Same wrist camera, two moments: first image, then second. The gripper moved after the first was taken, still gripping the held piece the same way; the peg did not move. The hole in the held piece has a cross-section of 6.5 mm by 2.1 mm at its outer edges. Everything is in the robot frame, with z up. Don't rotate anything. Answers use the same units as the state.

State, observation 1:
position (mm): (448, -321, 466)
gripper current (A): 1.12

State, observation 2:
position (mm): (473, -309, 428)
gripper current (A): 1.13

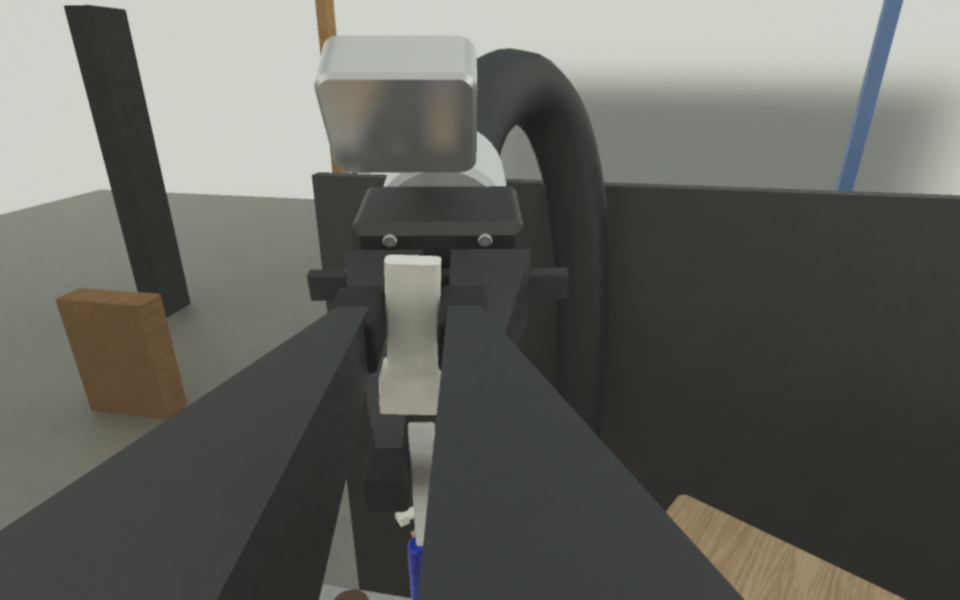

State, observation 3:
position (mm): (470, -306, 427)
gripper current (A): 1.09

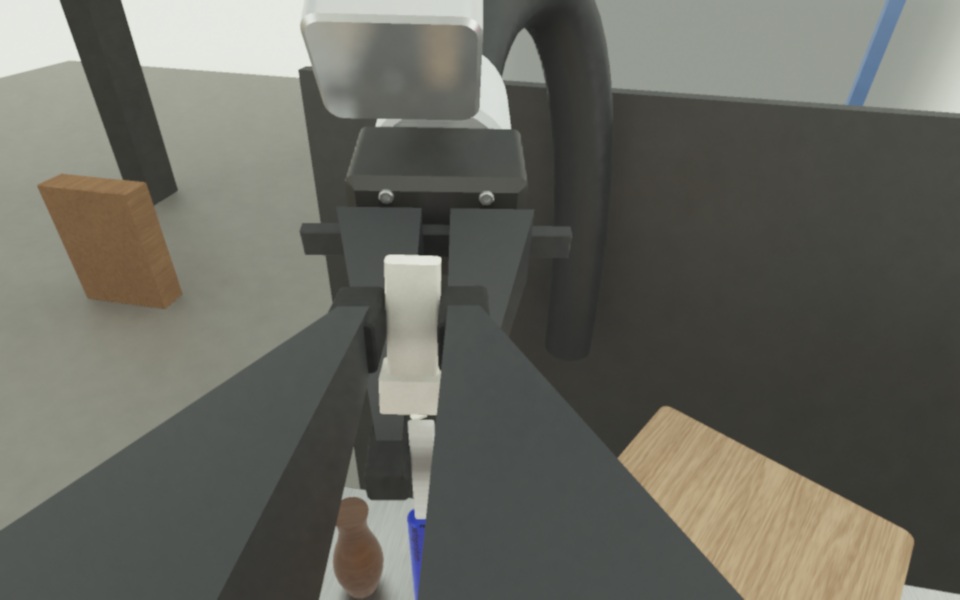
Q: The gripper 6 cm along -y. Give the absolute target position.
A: (470, -366, 427)

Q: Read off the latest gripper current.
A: 1.09 A
